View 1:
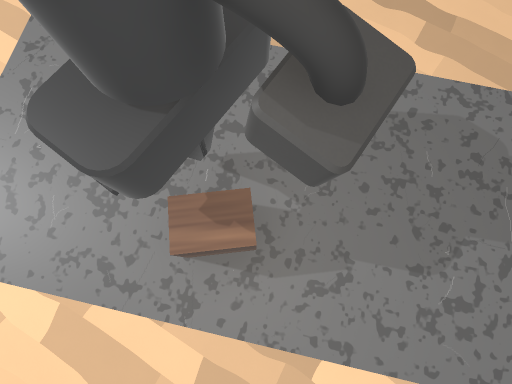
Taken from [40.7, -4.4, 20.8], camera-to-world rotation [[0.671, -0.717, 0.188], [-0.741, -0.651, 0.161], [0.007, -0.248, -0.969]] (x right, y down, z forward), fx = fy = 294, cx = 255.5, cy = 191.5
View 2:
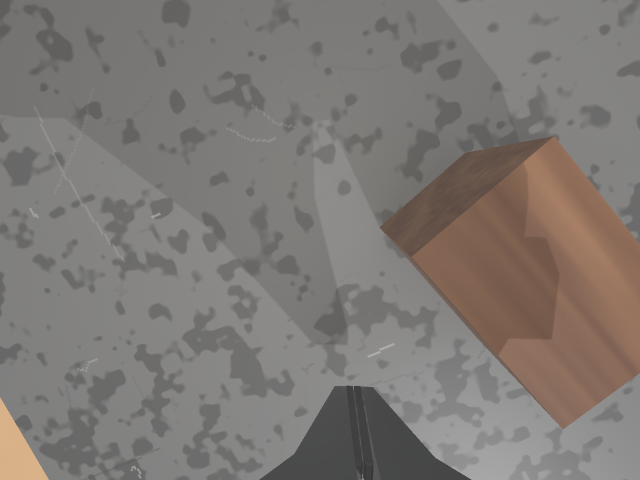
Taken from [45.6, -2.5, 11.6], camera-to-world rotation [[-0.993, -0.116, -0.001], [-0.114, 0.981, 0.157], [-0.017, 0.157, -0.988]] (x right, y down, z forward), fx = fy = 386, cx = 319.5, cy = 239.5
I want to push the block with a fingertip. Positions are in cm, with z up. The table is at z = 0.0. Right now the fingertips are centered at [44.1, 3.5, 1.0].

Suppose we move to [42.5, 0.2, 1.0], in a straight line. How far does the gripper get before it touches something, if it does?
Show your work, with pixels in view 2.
Path of the gripper's tip: [353, 391] to [422, 287]
Height above the table: 1.0 cm to 1.0 cm
After 2.4 cm, a finger hits the block at [509, 368].
Answer: About 2.4 cm
